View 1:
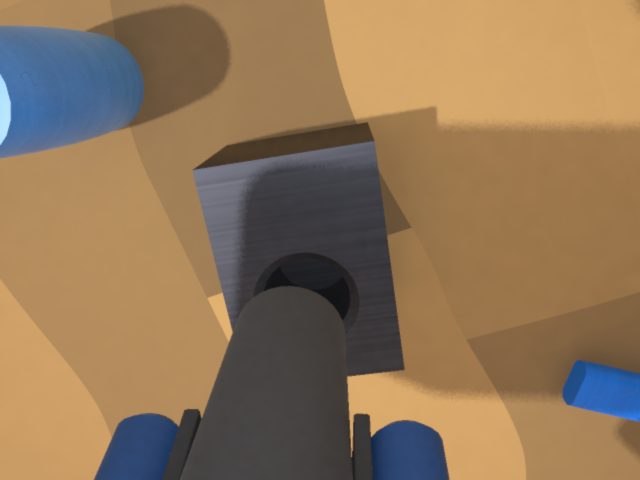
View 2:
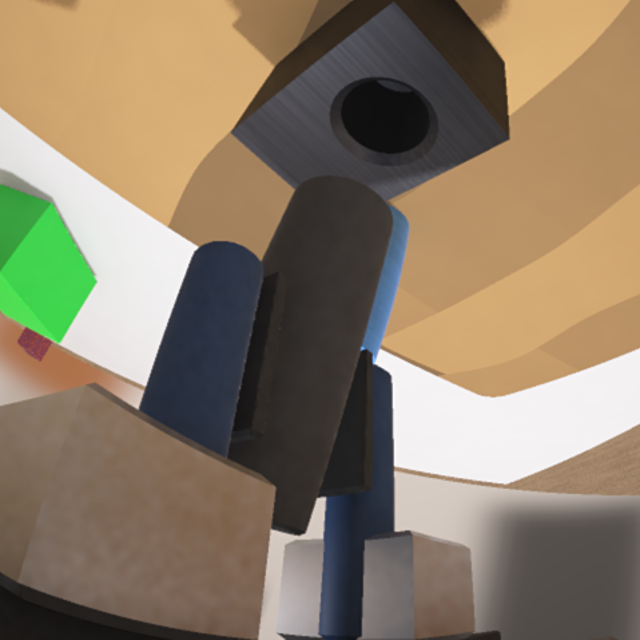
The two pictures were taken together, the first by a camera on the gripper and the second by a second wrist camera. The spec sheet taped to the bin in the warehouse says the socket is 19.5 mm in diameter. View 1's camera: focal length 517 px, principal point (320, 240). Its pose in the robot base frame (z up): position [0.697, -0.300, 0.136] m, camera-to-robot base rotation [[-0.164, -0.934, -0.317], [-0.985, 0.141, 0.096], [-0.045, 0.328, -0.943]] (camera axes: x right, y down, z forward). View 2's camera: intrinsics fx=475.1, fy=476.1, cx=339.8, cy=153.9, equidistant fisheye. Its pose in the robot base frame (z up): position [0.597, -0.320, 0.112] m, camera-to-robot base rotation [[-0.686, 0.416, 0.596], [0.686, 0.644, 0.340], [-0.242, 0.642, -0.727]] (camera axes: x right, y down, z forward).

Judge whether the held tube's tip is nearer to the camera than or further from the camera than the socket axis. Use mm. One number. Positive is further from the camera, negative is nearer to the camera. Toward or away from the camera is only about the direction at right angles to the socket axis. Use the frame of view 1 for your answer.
-4.6
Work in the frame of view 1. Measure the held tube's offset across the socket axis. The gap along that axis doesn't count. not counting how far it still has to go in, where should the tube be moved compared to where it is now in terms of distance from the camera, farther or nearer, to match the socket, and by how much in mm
farther, 4.6 mm
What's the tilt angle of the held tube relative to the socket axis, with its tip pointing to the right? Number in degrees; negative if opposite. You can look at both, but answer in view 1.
-1.5
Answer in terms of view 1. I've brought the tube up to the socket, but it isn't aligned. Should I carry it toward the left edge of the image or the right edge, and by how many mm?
The right edge, 2.0 mm
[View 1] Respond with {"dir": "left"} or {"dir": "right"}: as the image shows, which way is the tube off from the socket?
{"dir": "left"}
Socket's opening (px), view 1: (306, 302)
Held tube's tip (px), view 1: (289, 336)
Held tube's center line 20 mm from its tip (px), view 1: (279, 410)
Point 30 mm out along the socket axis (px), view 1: (293, 382)
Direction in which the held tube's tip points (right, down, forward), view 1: [0.02, -0.33, 0.94]
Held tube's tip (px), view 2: (341, 215)
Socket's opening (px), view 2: (383, 124)
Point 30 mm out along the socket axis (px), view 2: (351, 232)
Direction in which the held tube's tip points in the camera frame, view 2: [0.26, -0.62, 0.74]
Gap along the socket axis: 23.5 mm
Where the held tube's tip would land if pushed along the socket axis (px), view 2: (367, 135)
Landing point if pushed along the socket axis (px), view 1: (300, 282)
